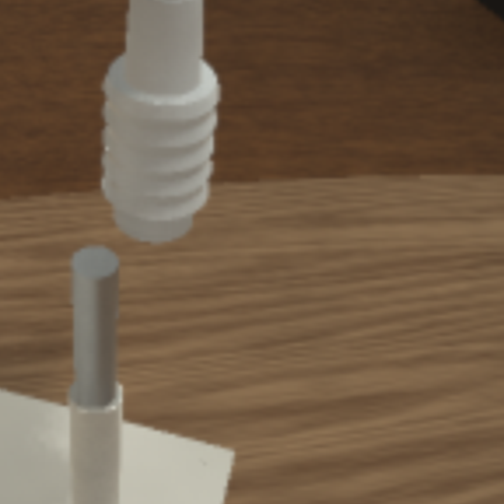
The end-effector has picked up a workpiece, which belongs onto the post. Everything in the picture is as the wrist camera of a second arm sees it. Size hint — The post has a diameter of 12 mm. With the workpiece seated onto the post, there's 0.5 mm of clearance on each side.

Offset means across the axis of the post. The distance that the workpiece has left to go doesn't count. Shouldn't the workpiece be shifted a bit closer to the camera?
Yes

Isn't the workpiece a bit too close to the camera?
No
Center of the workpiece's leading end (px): (153, 217)
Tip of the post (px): (95, 262)
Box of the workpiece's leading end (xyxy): [113, 192, 192, 243]
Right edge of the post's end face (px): (118, 262)
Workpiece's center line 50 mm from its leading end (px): (163, 55)
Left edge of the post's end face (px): (71, 261)
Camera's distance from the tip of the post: 26.9 cm
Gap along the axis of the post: 1.6 mm
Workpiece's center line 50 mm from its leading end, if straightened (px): (157, 55)
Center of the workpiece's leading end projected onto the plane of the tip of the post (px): (153, 221)
